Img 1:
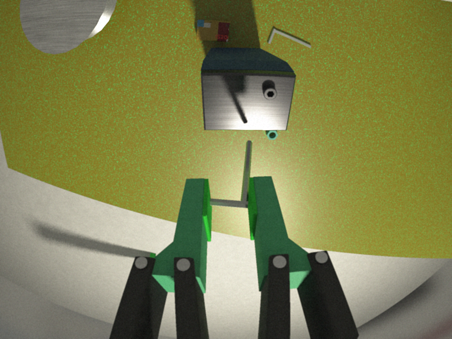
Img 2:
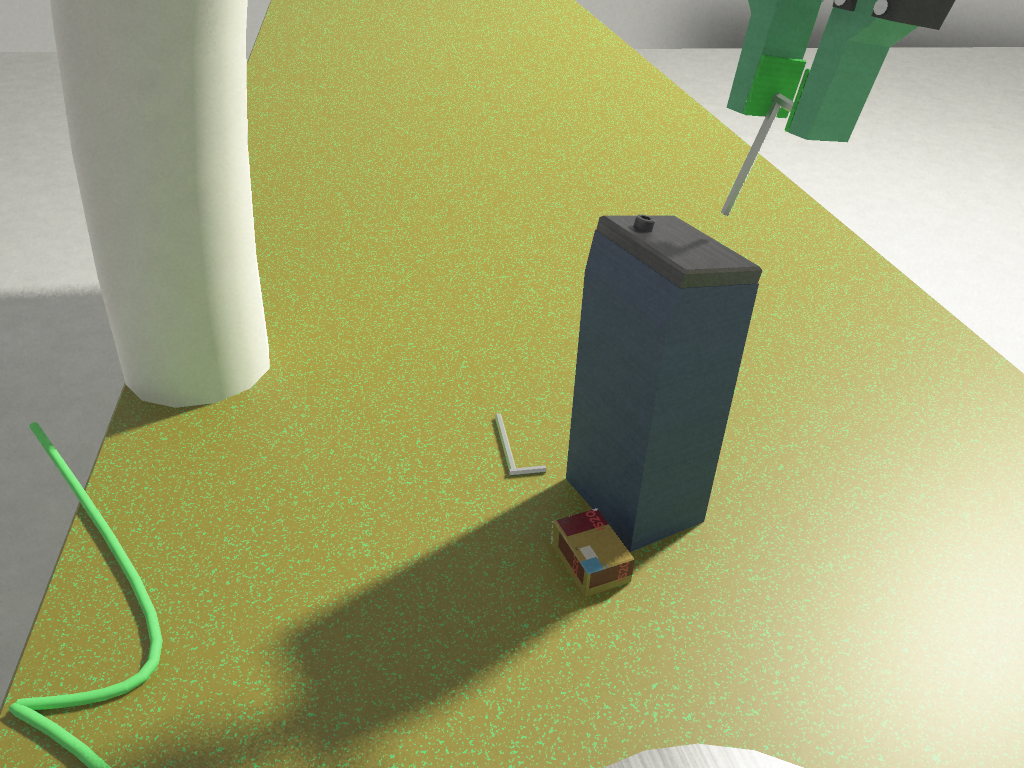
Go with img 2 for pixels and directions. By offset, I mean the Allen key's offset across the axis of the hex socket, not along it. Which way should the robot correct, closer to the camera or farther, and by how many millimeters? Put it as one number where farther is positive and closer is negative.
-13 mm

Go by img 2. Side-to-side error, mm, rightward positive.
28 mm

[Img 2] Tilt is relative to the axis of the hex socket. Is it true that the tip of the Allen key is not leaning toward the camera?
Yes

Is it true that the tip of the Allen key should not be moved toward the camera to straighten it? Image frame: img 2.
No

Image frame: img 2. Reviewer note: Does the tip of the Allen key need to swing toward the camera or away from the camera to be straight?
The tip needs to swing 4° toward the camera.

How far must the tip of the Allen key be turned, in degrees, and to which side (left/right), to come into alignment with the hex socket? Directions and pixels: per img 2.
7 degrees, right

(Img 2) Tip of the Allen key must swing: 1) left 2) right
2
